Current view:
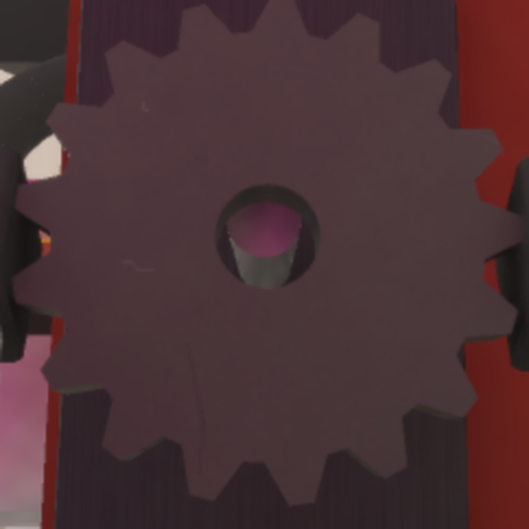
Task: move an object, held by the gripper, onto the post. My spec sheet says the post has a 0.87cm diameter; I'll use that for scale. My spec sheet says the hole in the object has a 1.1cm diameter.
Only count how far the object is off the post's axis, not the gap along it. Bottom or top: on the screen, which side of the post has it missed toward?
bottom
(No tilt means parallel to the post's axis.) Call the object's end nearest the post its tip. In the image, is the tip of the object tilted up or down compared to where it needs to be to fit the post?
down
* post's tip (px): (264, 219)
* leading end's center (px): (266, 250)
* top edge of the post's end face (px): (264, 182)
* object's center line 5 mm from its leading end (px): (267, 242)
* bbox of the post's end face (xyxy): [226, 182, 301, 256]
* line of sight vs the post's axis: 7 deg
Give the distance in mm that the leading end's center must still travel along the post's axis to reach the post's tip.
Unclear when looking along the axis: roughly 0 to 10 mm. A side view would settle it.
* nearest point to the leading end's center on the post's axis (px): (264, 217)
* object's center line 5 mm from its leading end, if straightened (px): (266, 245)
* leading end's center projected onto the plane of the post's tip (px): (266, 251)
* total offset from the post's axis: 3.7 mm
